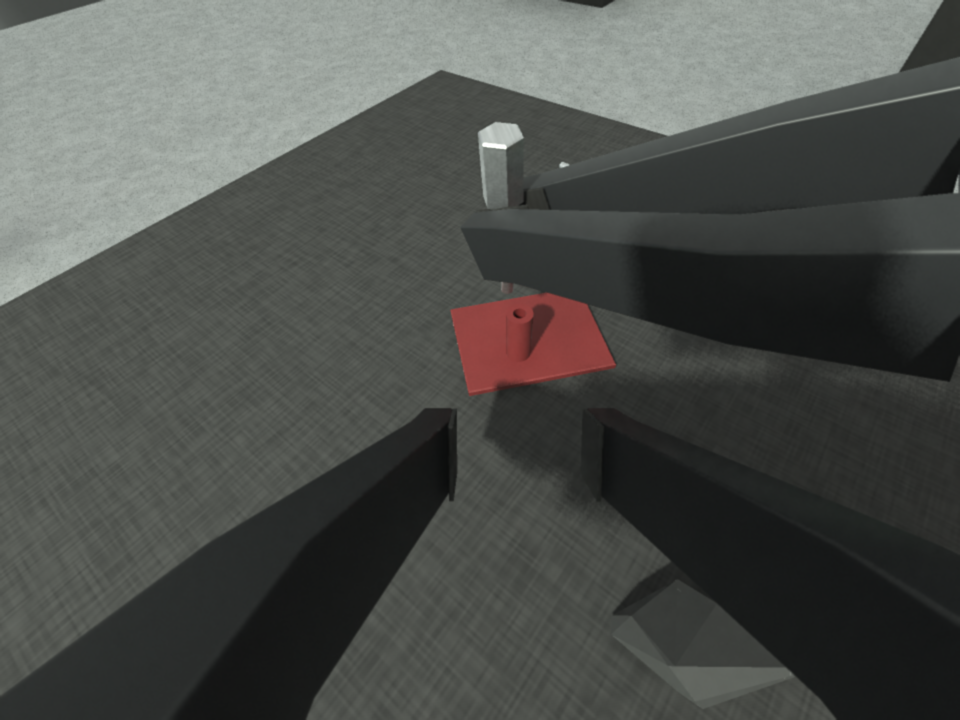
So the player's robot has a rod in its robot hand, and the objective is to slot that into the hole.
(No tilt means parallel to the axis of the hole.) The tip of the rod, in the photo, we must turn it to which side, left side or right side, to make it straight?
left

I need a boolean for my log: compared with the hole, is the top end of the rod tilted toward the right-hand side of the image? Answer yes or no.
no

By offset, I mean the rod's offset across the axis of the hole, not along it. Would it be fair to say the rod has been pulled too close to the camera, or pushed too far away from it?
pushed

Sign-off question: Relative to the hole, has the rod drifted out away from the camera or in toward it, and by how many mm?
Out away from the camera, 3 mm

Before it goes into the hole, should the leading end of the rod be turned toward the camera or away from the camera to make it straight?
toward

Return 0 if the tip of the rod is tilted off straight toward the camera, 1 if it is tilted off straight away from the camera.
1

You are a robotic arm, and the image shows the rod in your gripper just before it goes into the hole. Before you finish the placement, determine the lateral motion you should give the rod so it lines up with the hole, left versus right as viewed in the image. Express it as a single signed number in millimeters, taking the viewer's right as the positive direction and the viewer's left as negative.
+6 mm

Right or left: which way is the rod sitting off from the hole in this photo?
left
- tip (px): (507, 289)
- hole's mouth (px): (519, 313)
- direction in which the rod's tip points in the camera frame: [0.08, 0.55, 0.83]
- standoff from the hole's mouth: 11 mm
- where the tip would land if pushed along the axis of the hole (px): (507, 307)
